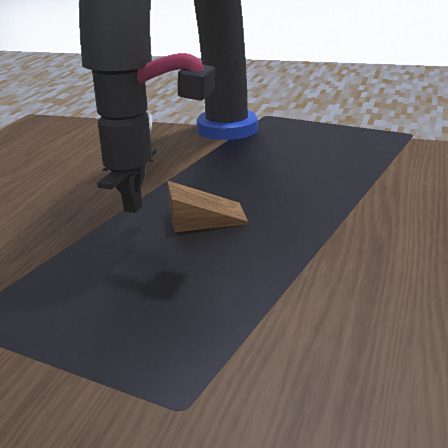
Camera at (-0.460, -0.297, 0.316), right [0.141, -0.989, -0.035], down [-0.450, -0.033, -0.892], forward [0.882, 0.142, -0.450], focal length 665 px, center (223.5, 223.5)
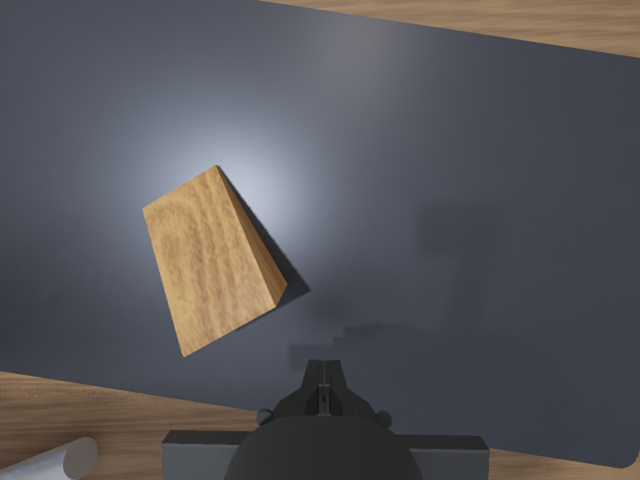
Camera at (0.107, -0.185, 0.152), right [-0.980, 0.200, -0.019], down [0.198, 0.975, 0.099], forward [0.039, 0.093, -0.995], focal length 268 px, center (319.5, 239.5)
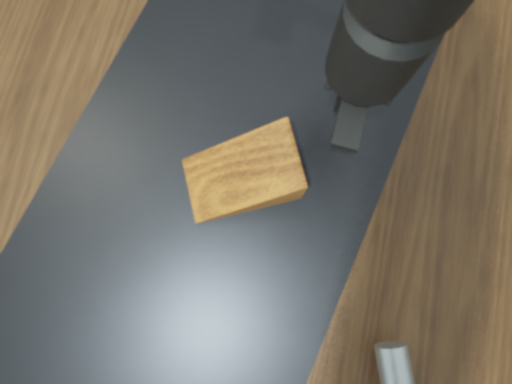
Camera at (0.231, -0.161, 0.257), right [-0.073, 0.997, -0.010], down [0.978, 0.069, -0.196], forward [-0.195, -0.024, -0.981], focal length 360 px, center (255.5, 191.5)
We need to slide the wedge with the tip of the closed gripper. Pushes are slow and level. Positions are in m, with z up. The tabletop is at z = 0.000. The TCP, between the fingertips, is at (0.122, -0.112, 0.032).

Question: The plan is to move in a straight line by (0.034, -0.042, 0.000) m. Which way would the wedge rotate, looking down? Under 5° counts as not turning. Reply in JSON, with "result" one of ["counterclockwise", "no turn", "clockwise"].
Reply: {"result": "no turn"}

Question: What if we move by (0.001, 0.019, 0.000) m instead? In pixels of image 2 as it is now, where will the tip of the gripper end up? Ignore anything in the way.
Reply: (330, 409)

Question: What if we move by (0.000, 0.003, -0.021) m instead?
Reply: (325, 355)

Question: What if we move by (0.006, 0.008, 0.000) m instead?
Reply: (314, 389)

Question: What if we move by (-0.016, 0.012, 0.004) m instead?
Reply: (364, 395)
